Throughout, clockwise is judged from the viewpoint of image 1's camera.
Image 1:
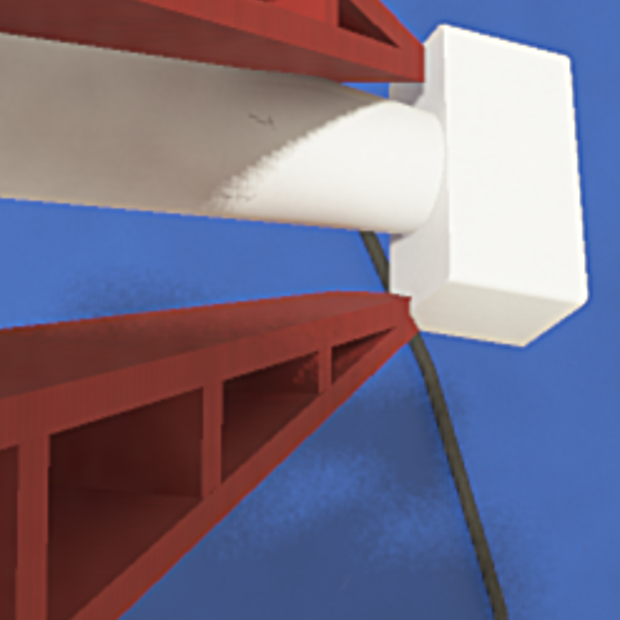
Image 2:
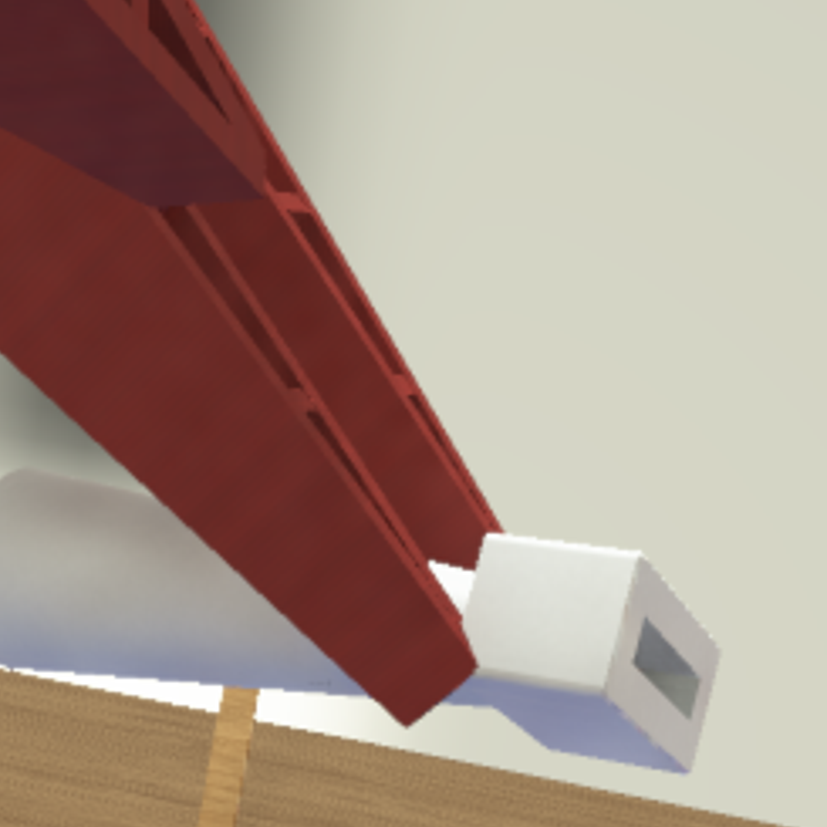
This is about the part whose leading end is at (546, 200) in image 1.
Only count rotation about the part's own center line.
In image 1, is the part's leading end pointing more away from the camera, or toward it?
Away
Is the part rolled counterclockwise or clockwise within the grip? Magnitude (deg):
Counterclockwise, 26.0°
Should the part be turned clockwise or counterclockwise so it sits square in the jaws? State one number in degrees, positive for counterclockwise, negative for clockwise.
-26.0
